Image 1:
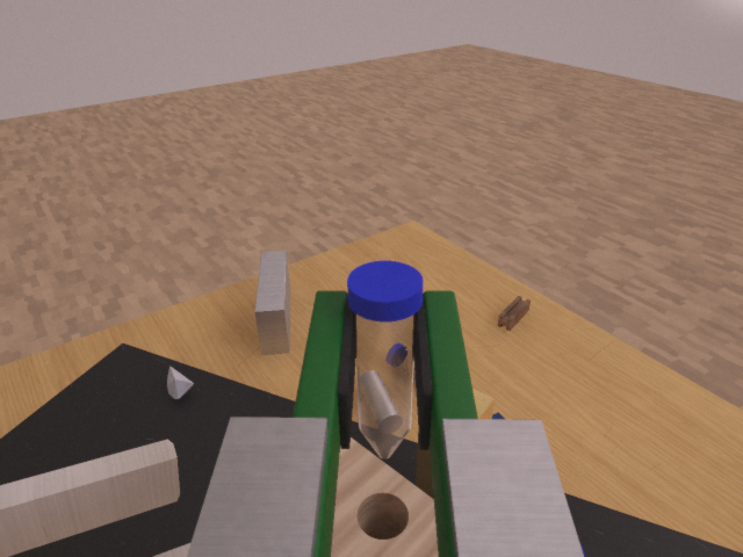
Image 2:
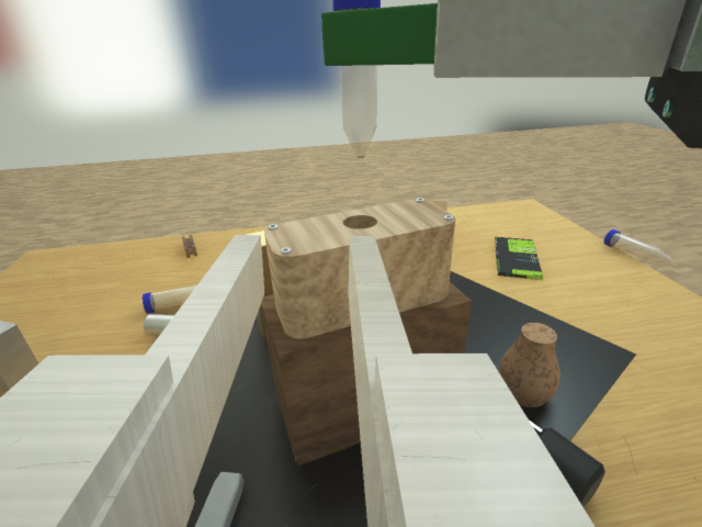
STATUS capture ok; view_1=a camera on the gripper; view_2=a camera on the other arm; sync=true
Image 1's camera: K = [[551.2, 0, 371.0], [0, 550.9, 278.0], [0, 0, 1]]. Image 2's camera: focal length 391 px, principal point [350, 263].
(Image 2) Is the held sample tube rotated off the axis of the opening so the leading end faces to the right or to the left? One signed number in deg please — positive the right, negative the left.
0
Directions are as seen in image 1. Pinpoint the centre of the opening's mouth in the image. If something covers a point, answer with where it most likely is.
[382, 515]
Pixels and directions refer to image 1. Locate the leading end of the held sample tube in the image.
[384, 453]
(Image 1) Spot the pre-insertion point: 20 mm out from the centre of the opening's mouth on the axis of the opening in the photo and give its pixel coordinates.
[383, 479]
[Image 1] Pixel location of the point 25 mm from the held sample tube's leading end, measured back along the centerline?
[384, 397]
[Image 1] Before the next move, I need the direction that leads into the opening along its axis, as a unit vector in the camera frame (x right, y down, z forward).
[0.01, 0.84, 0.55]
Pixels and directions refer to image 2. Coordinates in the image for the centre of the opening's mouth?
[360, 221]
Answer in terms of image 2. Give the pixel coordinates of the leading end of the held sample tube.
[360, 157]
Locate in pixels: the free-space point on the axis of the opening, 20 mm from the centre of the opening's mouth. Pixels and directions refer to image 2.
[359, 185]
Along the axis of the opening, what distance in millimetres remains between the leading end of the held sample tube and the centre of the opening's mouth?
34 mm
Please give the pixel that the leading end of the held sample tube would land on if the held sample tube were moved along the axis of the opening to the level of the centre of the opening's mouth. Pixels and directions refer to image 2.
[362, 221]
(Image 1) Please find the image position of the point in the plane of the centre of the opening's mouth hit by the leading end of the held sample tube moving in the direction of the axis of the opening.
[384, 517]
